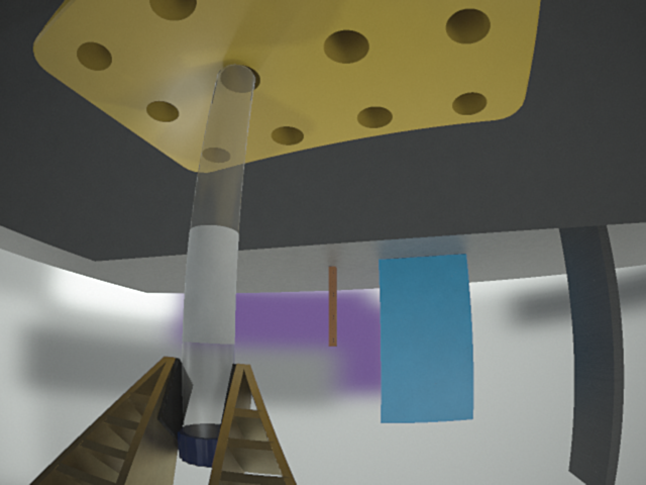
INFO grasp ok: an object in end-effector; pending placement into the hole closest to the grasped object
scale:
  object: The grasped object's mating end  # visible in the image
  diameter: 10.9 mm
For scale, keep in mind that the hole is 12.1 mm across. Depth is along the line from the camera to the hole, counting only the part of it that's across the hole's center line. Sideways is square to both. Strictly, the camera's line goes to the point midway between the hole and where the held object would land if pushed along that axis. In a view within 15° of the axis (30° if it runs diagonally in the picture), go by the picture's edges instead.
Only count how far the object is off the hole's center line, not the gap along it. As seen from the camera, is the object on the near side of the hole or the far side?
near
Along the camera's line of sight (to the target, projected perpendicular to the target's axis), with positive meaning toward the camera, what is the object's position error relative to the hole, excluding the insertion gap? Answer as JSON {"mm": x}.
{"mm": 2.8}
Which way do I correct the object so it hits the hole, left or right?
right
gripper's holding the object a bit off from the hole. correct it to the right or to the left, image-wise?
to the right
